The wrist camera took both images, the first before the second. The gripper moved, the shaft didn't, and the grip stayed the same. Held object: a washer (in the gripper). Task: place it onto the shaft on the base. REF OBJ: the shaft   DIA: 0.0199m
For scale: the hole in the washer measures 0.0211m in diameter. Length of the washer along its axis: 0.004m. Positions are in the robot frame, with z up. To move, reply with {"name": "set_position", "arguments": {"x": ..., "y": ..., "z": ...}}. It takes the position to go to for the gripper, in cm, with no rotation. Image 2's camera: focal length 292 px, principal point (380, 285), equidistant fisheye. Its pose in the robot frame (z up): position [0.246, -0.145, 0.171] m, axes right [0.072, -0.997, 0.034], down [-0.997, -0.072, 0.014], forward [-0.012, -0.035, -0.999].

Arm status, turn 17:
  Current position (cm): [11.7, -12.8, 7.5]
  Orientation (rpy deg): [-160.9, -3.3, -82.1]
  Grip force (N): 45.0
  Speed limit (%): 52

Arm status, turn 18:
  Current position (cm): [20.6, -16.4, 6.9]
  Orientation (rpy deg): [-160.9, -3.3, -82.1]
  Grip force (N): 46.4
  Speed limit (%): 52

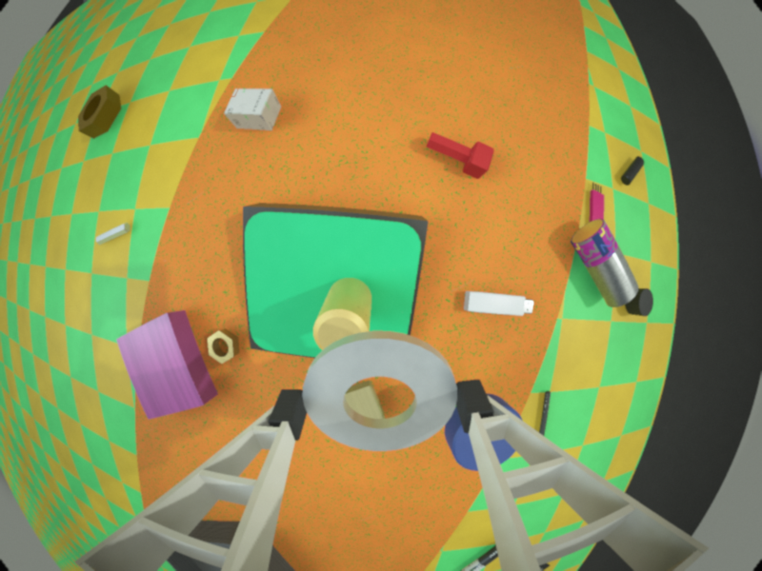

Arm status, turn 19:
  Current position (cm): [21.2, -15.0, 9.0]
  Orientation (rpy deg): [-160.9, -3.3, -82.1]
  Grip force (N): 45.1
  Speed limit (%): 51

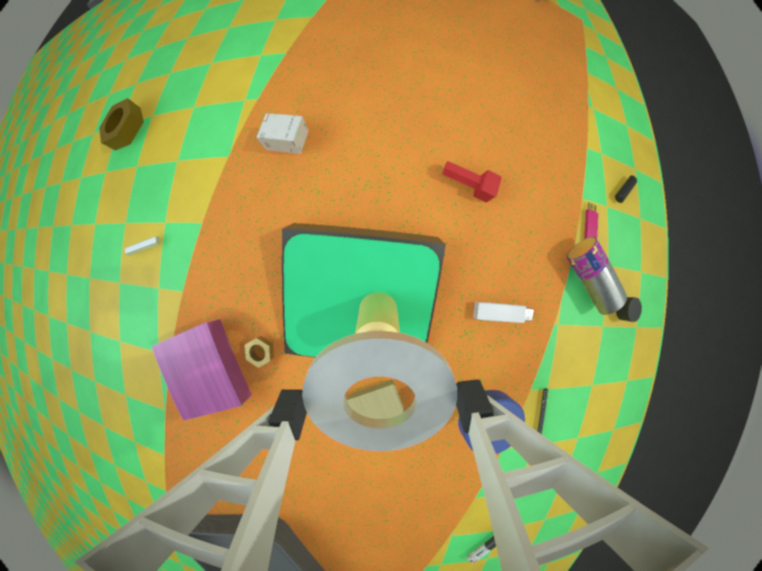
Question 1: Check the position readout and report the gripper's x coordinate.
21.2
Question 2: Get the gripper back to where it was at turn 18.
{"name": "set_position", "arguments": {"x": 20.6, "y": -16.4, "z": 6.9}}
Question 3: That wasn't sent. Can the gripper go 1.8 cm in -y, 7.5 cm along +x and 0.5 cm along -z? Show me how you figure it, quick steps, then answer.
Now at [21.2, -15.0, 9.0]
Move by [7.5, -1.8, -0.5]
x: 21.2 + 7.5 = 28.7
y: -15.0 - 1.8 = -16.8
z: 9.0 - 0.5 = 8.5
Answer: {"name": "set_position", "arguments": {"x": 28.7, "y": -16.8, "z": 8.5}}
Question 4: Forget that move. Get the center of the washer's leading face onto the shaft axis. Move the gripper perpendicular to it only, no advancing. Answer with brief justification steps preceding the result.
Now at [21.2, -15.0, 9.0]
Move by [-0.6, 0.1, -0.2]
x: 21.2 - 0.6 = 20.6
y: -15.0 + 0.1 = -14.9
z: 9.0 - 0.2 = 8.8
Answer: {"name": "set_position", "arguments": {"x": 20.6, "y": -14.9, "z": 8.8}}
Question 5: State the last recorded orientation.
[-160.9, -3.3, -82.1]
